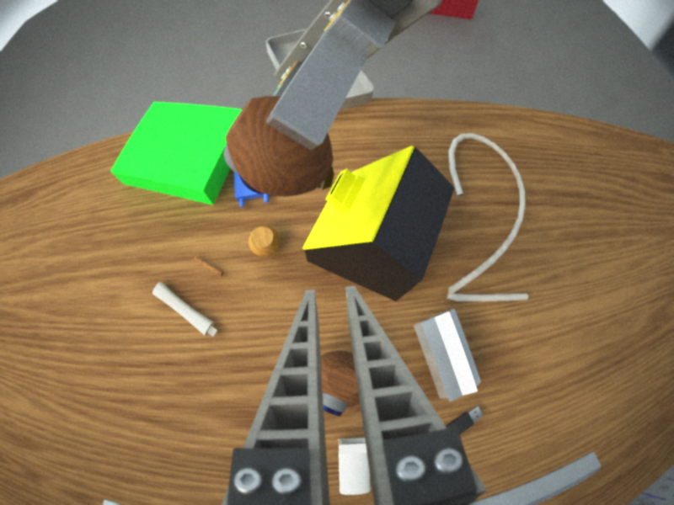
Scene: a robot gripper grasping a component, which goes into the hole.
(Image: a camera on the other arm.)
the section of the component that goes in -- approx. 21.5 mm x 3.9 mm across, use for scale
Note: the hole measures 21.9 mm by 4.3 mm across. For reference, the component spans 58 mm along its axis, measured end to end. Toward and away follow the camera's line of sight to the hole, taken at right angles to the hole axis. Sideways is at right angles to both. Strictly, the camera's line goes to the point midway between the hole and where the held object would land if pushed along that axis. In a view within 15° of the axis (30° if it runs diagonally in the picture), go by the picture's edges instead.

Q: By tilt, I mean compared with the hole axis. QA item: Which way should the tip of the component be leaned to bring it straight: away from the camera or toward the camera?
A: The tip should be leaned 9° toward the camera.

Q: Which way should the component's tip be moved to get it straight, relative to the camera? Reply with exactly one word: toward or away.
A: toward

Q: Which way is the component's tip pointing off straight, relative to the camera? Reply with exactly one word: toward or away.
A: away

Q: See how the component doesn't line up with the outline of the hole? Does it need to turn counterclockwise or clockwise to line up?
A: clockwise

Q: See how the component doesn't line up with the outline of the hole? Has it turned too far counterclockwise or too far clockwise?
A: counterclockwise

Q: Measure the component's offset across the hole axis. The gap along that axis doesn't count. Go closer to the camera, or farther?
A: Farther.

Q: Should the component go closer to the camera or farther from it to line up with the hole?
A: Farther

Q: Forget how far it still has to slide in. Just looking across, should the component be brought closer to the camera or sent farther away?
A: farther away

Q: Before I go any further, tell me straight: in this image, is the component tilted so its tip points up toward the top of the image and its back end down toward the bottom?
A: Yes

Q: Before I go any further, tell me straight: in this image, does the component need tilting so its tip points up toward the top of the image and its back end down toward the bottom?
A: No
